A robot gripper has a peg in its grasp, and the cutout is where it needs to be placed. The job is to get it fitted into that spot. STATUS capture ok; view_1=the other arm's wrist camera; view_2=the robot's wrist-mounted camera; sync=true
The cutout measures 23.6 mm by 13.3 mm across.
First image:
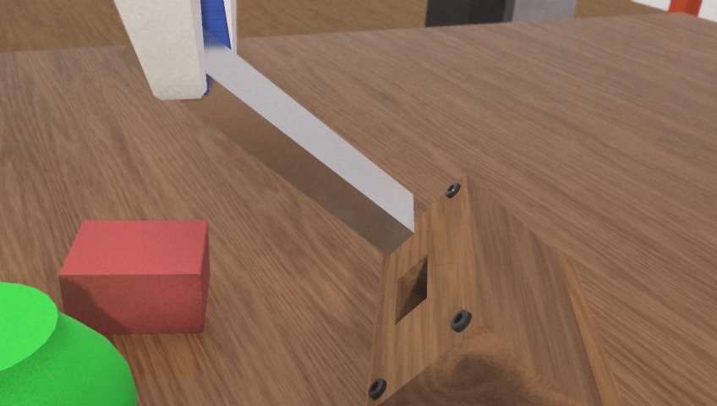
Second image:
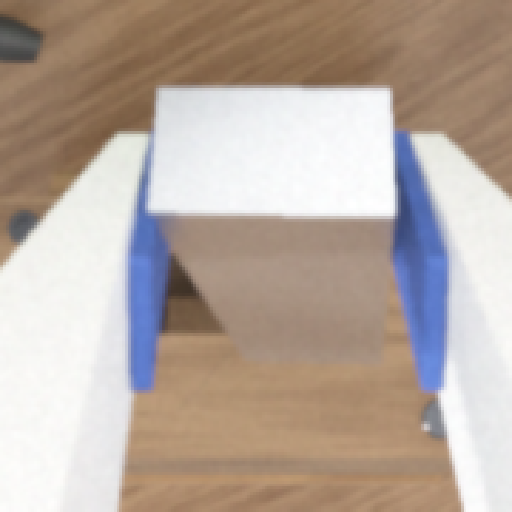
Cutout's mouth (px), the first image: (411, 288)
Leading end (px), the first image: (401, 224)
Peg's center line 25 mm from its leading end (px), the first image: (338, 176)
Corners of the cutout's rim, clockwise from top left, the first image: (398, 279), (427, 253), (427, 297), (394, 325)
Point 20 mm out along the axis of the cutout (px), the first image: (360, 247)
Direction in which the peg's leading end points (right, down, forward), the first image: [0.75, 0.57, 0.33]
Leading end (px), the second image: (313, 324)
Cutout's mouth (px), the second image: (220, 292)
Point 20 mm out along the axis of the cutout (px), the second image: (218, 266)
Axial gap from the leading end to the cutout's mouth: 11.5 mm
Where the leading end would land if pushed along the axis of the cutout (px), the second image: (309, 336)
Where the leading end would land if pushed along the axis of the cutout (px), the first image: (428, 246)
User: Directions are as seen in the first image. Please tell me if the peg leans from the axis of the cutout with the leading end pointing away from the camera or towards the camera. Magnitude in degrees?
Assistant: 5.0° away
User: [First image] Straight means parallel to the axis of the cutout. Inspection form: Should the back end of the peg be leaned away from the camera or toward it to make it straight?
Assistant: The back end should be leaned 5.0° away from the camera.
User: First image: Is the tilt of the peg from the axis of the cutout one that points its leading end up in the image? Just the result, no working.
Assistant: Yes
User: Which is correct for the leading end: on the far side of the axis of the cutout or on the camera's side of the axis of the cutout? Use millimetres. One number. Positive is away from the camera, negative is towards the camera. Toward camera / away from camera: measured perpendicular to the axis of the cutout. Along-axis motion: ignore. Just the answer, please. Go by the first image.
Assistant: 10.9
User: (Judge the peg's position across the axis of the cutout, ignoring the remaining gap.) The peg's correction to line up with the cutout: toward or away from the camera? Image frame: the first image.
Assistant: Toward
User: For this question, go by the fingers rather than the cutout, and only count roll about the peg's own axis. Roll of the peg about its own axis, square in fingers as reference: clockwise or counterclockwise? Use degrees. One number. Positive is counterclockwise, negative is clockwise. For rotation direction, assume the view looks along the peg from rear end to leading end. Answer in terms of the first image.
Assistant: -2.1
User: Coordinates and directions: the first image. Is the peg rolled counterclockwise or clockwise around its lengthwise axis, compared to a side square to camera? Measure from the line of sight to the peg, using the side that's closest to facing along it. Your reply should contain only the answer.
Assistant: Clockwise
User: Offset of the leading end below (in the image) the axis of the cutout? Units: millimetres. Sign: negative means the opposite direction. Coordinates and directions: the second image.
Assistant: 7.0
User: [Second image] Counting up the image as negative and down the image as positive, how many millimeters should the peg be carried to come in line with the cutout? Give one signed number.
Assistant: -7.0 mm
